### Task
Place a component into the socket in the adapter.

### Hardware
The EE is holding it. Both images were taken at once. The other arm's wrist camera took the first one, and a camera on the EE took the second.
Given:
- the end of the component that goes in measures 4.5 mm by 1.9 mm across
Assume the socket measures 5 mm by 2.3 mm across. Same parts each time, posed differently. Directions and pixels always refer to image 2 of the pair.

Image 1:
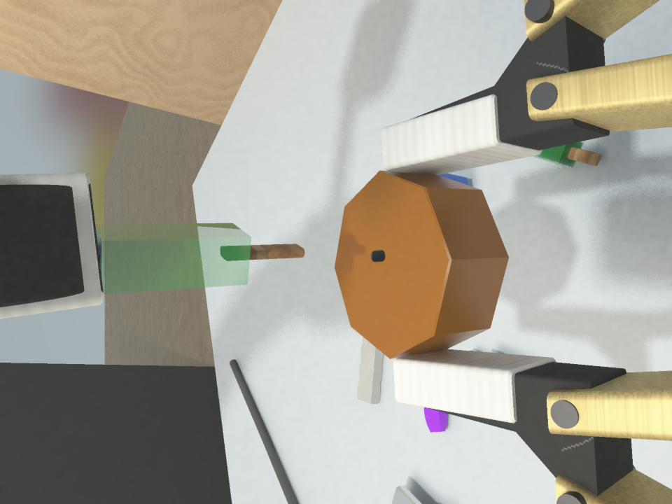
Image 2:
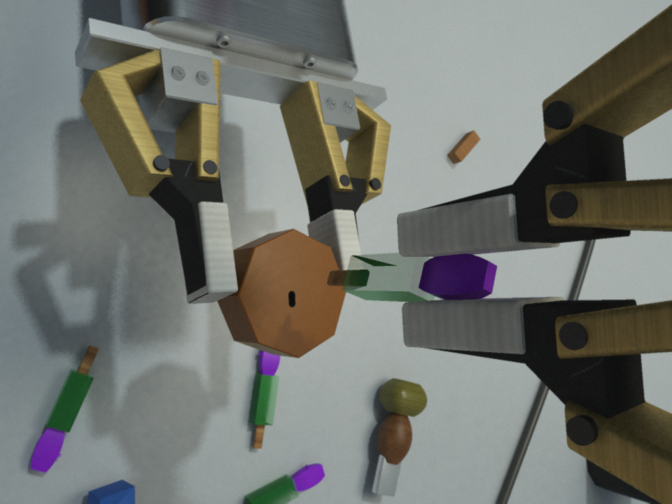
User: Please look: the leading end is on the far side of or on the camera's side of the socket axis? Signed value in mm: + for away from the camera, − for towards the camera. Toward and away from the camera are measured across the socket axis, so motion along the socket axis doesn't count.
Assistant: -1.4
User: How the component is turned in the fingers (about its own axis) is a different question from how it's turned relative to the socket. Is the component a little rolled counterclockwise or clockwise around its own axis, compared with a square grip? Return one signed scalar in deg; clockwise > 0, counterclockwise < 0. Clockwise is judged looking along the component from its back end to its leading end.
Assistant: 20
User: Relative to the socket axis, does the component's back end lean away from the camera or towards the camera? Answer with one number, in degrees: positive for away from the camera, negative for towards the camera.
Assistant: 1
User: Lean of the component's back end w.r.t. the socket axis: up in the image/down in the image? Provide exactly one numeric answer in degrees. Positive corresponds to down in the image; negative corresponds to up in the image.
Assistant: 2

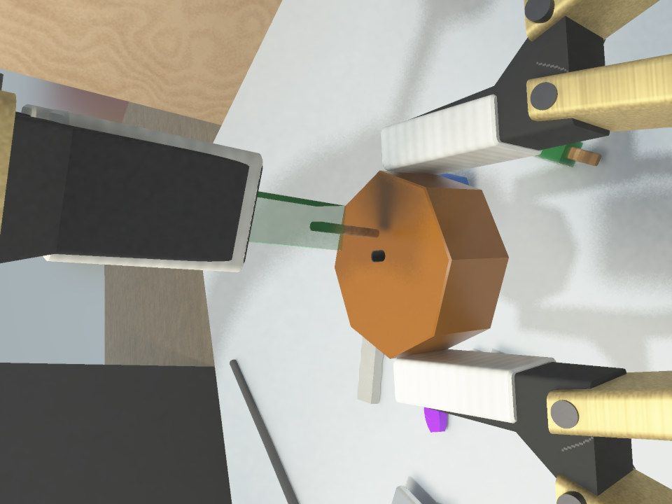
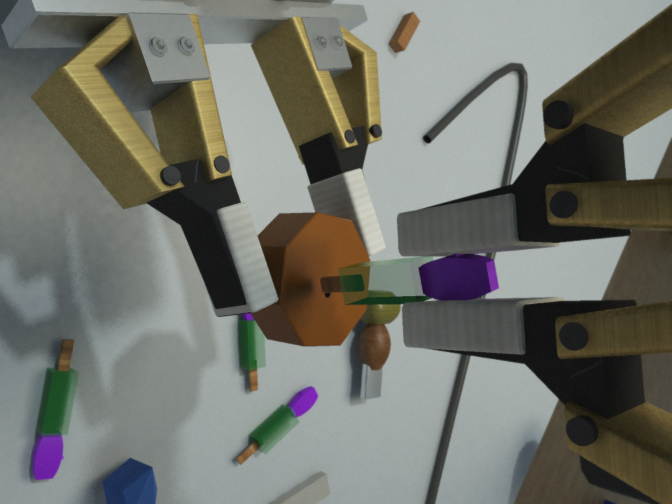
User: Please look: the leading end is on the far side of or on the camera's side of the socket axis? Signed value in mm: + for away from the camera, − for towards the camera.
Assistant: -5.6
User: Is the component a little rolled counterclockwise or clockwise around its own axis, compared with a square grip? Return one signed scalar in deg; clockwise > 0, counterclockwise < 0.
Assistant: -11
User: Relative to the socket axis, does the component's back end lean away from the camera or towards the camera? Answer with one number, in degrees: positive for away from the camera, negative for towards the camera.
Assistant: -8
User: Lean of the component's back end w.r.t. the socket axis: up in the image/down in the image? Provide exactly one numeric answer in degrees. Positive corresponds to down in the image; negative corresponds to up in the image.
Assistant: -5

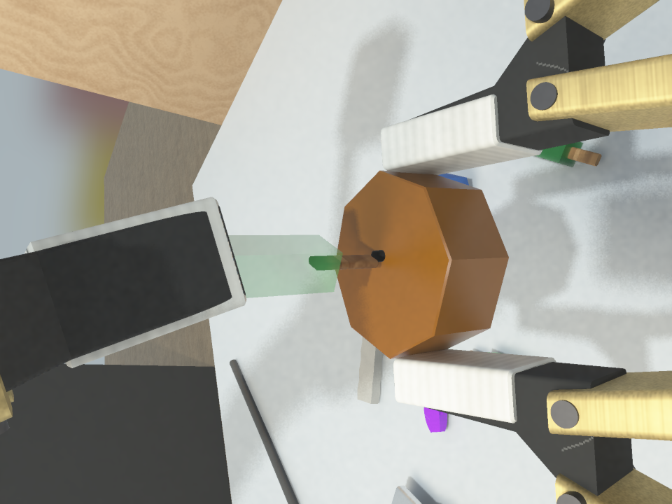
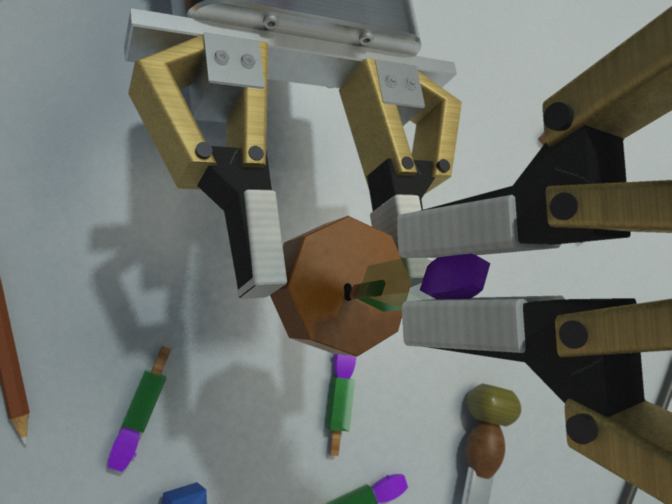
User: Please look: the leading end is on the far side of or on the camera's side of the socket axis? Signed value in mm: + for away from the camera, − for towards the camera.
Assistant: 1.1
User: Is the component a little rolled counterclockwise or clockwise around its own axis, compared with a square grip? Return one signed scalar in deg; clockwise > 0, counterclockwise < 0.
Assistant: 27
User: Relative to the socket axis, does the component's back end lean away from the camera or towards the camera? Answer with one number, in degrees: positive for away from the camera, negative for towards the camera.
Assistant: 0
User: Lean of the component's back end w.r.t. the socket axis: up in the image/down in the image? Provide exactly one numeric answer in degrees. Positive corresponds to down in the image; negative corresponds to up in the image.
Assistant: -2
